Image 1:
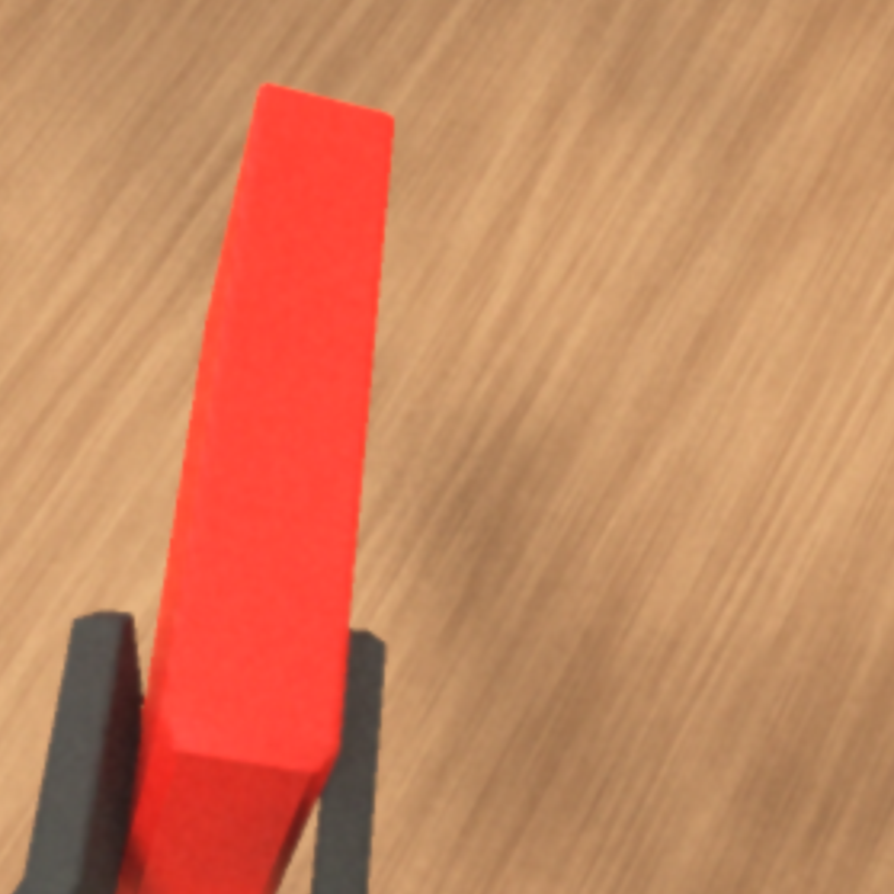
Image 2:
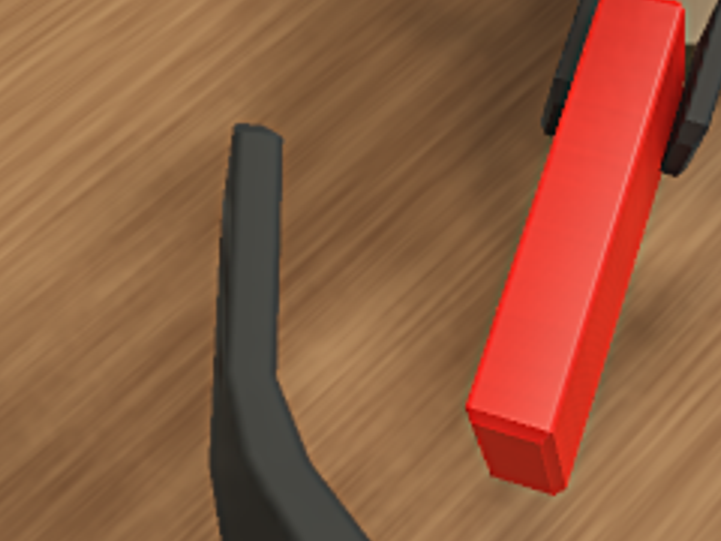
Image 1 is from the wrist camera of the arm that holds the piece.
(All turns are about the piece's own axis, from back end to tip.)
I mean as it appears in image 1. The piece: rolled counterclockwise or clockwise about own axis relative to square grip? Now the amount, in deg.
clockwise, 11°
